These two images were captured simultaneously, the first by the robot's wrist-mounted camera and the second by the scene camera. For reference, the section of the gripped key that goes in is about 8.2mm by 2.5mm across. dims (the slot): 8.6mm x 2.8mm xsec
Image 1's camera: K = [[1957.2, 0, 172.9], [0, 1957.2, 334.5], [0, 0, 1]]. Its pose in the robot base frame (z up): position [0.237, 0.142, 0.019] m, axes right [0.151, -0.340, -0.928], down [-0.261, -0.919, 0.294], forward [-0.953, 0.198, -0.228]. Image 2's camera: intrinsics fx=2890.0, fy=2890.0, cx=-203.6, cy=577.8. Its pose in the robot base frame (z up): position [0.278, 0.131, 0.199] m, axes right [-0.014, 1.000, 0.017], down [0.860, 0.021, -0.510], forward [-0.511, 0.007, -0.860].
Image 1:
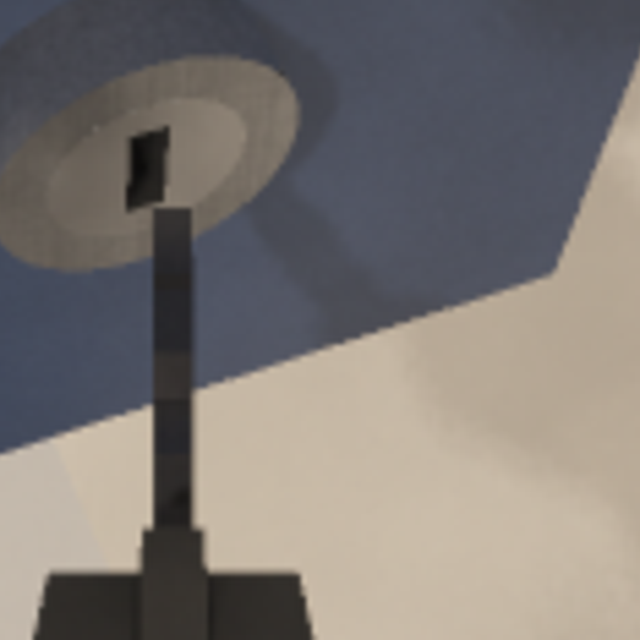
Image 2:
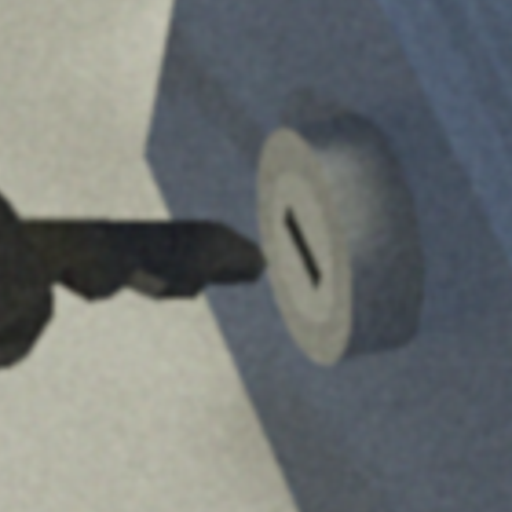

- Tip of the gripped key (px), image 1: (173, 219)
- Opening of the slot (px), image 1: (147, 169)
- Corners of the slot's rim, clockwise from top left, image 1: (129, 136), (169, 124), (164, 200), (125, 211)
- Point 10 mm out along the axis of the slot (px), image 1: (203, 288)
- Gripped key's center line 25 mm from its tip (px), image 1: (173, 566)
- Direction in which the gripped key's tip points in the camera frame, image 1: [0.00, -0.84, 0.54]
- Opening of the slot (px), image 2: (303, 247)
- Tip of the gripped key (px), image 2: (257, 263)
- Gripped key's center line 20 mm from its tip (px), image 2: (75, 261)
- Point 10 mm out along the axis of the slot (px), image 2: (200, 270)
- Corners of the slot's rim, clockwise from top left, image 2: (289, 202), (322, 274), (317, 293), (284, 221)
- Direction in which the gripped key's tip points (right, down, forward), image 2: [0.88, -0.04, 0.47]
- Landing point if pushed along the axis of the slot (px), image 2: (305, 252)
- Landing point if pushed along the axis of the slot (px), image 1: (147, 164)
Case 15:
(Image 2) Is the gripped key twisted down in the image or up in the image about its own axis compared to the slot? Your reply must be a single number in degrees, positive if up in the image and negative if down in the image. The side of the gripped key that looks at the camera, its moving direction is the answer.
2
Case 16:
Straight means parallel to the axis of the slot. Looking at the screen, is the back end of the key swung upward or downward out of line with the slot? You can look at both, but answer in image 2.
upward
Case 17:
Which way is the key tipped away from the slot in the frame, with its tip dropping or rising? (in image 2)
dropping
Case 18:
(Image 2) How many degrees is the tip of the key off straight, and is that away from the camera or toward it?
19°, away from the camera
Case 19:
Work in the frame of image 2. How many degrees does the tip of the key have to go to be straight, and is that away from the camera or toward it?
19°, toward the camera
